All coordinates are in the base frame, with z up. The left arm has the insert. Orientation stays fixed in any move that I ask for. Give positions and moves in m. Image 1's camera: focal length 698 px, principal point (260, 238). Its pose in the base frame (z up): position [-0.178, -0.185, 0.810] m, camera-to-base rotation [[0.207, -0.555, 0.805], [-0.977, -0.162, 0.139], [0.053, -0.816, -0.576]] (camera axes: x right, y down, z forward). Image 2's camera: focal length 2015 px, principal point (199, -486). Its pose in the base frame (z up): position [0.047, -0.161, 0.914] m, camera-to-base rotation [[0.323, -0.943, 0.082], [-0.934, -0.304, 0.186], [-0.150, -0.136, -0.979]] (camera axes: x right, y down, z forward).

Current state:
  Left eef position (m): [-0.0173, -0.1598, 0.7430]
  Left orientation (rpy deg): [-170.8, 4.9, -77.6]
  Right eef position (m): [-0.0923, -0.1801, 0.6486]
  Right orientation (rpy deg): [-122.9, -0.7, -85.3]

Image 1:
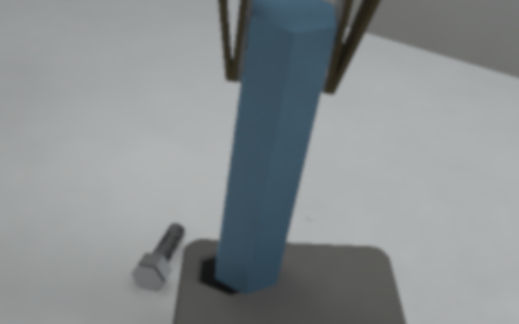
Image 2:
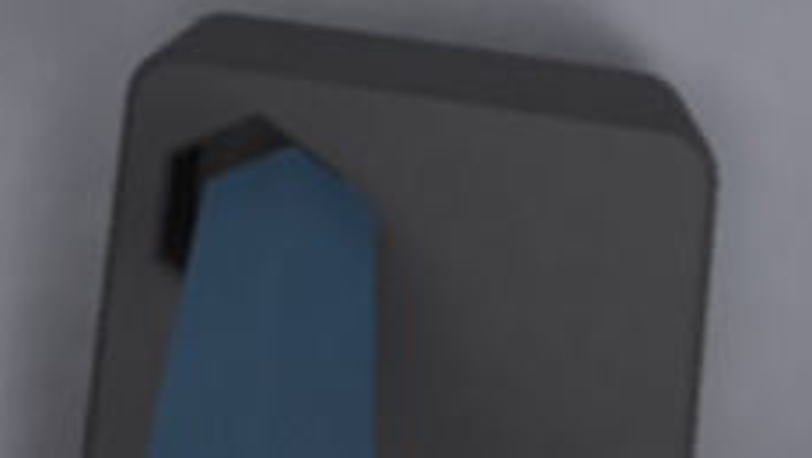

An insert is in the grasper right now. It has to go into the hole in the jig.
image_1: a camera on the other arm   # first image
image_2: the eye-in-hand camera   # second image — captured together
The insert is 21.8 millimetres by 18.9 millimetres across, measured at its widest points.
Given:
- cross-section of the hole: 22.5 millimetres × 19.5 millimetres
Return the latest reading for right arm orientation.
[-122.9, -0.7, -85.3]
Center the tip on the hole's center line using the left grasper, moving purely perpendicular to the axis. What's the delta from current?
[0.0000, 0.0047, 0.0000]
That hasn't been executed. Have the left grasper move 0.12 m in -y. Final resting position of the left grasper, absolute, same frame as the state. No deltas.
[-0.0173, -0.2798, 0.7430]
